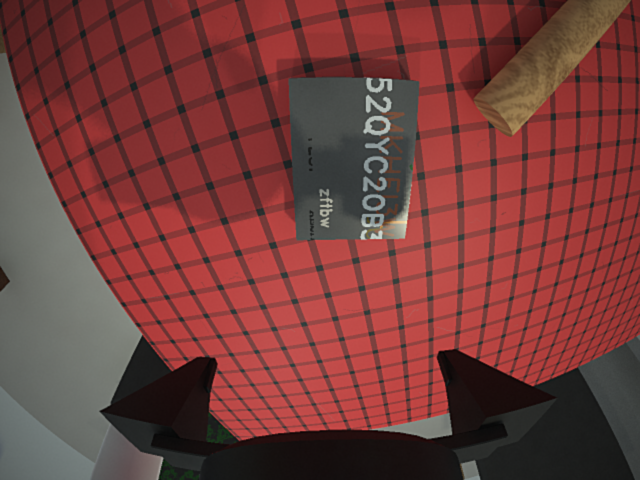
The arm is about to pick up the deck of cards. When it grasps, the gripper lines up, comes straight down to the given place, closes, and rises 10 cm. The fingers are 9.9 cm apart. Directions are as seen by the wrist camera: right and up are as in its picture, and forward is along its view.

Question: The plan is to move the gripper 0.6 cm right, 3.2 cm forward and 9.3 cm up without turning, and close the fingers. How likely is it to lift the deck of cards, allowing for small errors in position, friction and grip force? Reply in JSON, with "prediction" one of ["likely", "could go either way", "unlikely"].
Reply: {"prediction": "likely"}

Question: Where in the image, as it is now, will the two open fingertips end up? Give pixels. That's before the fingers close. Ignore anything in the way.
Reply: (243, 167) and (427, 162)

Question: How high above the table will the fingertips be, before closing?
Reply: 0.4 cm
